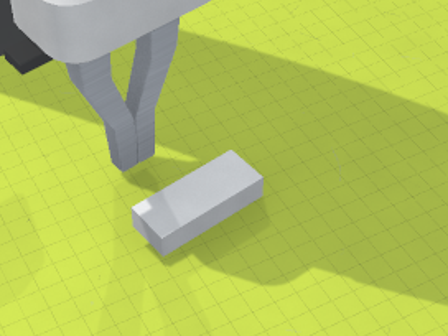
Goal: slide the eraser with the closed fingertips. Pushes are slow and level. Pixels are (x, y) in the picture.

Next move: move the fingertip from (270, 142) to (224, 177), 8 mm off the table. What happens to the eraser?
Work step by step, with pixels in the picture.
In the picture, it goes mostly left.
The center of mass is at (198, 201).
The push's line passes through the center of mass.
Pushing left, through the center of mass, slides it with almost no turn.
Answer: It slides along with almost no turn.
